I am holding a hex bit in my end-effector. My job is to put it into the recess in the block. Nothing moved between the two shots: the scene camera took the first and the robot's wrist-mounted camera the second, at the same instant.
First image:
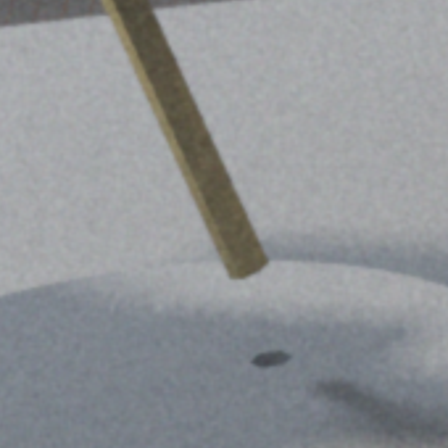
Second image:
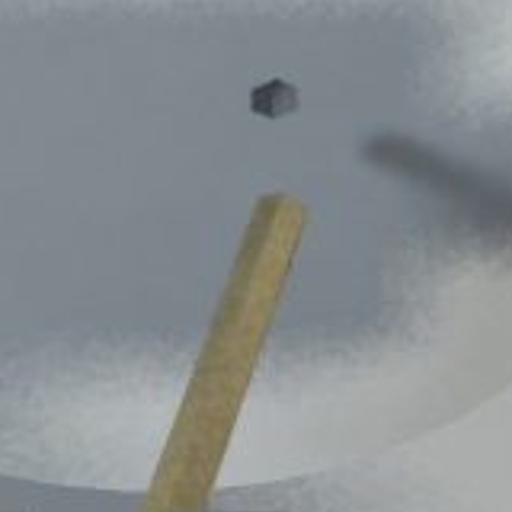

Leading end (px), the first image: (250, 272)
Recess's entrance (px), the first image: (271, 359)
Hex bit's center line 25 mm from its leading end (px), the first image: (151, 56)
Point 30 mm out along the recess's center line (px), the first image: (234, 91)
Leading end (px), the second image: (282, 209)
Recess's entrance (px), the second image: (275, 99)
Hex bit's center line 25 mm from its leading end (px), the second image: (192, 457)
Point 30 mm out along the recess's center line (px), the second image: (303, 391)
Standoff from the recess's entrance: 10.6 mm
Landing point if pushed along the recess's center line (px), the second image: (273, 115)
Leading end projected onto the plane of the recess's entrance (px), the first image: (263, 366)
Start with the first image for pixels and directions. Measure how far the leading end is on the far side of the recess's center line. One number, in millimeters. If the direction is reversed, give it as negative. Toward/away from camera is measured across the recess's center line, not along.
-1.6
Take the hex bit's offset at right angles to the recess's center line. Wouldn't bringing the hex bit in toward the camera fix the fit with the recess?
No
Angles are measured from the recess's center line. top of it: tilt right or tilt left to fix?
right
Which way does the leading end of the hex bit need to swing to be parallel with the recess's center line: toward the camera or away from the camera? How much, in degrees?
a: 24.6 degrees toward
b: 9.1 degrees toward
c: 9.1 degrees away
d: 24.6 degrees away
c
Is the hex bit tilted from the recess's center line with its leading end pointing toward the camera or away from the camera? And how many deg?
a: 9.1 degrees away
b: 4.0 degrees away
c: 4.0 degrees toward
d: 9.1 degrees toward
d
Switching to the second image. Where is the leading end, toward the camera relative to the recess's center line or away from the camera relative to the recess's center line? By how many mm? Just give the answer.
Away, 1.8 mm
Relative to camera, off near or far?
Far
